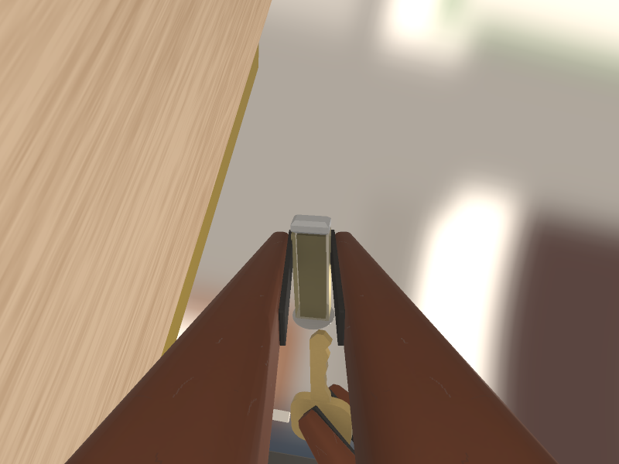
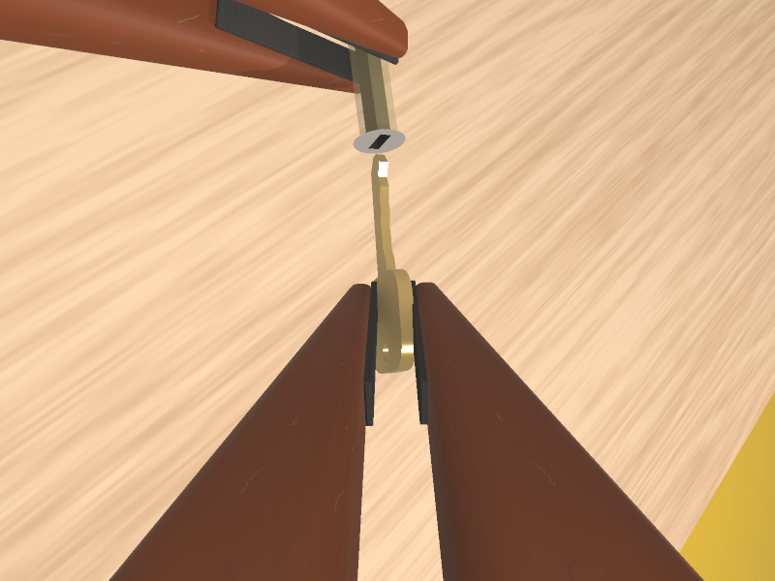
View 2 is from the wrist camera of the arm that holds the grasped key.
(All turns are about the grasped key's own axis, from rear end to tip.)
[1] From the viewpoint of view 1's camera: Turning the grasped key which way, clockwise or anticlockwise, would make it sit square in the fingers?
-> clockwise
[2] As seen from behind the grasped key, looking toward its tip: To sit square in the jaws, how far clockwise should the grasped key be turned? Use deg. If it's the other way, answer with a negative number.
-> -19
